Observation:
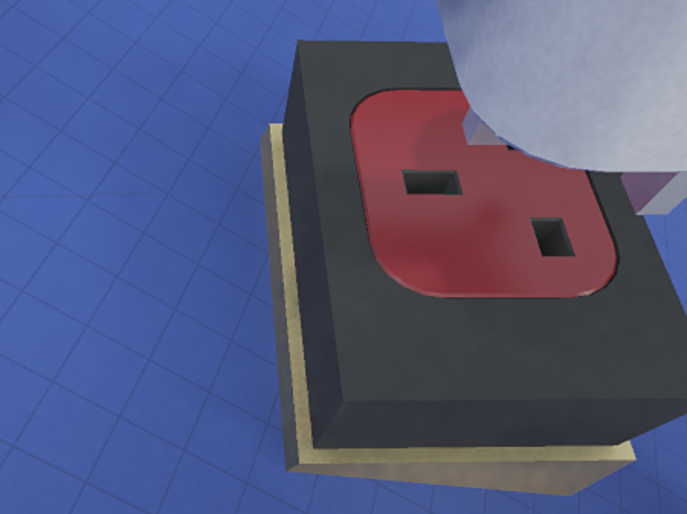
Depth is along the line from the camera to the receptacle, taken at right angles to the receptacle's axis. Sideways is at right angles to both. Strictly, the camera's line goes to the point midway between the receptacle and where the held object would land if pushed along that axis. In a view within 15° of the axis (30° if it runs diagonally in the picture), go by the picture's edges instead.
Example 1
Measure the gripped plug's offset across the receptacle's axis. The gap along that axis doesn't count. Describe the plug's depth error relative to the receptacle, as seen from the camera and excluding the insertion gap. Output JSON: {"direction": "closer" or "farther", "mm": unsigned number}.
{"direction": "closer", "mm": 2.6}
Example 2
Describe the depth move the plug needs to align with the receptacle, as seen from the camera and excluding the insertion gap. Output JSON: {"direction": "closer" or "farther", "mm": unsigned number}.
{"direction": "farther", "mm": 2.6}
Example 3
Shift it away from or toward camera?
Away
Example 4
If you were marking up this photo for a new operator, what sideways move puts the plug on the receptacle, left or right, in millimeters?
Left, 4.7 mm
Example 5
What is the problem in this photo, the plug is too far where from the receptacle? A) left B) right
B
